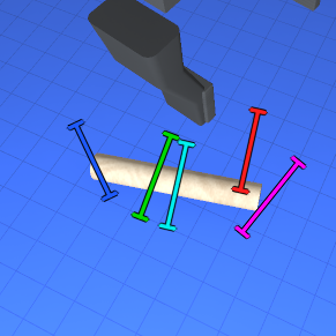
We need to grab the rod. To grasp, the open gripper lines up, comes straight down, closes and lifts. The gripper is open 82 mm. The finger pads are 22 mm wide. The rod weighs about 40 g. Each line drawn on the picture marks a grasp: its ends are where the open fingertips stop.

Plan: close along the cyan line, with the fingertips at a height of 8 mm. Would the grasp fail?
No
